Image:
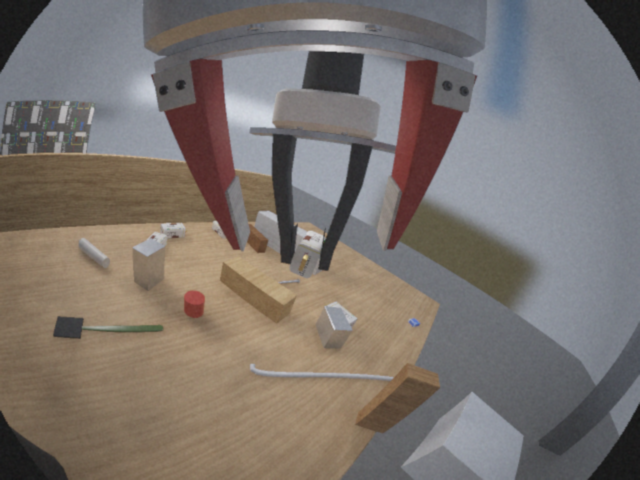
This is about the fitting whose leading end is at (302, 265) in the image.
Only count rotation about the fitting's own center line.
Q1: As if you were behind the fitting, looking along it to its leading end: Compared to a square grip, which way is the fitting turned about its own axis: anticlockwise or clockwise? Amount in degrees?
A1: 14° anticlockwise
